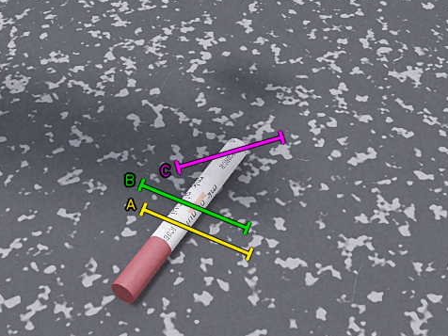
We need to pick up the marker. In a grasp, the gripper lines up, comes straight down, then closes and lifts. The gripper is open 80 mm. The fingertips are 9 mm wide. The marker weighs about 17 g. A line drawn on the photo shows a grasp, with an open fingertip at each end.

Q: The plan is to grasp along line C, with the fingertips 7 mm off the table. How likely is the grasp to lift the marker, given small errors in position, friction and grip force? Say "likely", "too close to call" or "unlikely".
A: unlikely
